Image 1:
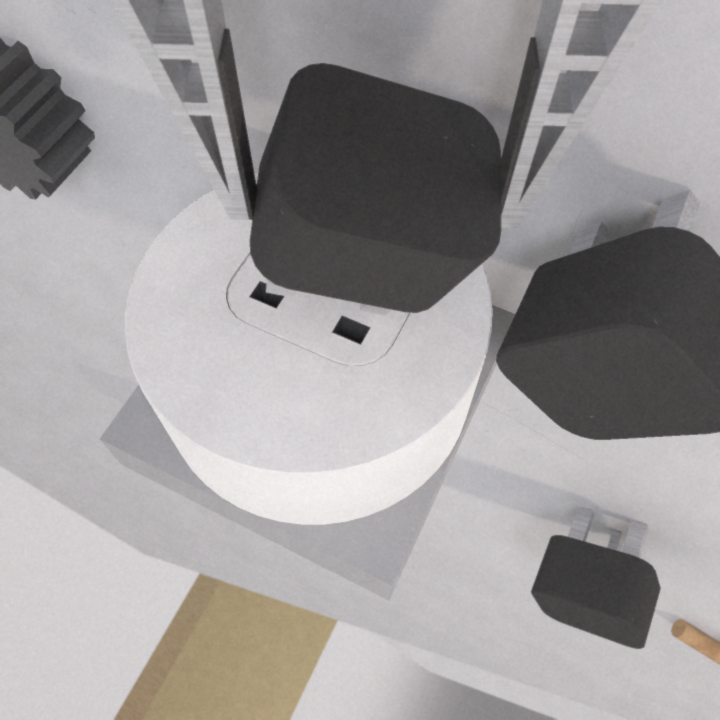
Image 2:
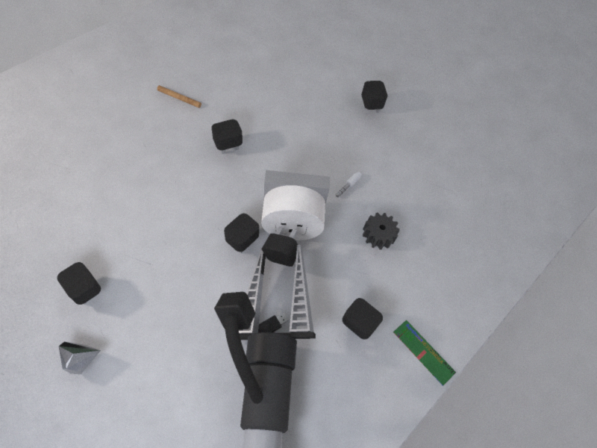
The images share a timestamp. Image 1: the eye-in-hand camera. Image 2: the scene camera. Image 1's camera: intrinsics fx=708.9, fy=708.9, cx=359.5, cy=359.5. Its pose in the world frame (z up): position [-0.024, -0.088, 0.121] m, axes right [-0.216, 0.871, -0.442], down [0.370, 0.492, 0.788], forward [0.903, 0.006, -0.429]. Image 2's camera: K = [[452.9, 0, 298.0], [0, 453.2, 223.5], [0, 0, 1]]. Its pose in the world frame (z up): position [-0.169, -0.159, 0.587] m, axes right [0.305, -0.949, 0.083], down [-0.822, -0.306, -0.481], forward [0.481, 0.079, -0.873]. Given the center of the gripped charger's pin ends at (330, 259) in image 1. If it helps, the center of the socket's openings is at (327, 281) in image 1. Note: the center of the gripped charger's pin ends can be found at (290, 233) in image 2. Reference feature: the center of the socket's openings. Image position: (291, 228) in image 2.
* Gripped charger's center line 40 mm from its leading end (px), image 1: (393, 166)
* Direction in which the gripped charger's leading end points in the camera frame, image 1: [-0.33, 0.29, 0.90]
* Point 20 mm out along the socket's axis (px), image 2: (290, 241)
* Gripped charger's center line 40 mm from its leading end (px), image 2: (277, 256)
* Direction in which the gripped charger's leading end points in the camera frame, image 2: [0.43, -0.77, 0.47]
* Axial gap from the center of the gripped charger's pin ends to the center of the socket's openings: 6.4 mm
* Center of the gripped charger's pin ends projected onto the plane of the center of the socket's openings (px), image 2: (291, 228)
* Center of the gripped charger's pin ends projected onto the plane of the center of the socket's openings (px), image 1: (331, 275)
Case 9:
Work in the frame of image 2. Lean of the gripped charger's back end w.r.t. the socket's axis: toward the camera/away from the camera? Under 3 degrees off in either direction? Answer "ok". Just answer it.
ok
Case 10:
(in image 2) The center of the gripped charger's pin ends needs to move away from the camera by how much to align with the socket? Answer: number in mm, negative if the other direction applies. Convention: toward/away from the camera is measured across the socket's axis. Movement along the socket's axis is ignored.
-2.0
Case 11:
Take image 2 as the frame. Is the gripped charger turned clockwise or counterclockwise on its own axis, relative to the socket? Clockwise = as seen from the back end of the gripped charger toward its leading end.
Counterclockwise
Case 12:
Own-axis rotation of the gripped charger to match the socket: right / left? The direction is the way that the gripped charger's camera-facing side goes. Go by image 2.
Right
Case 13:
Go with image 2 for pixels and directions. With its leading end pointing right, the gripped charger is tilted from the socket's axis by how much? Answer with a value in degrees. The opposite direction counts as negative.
22
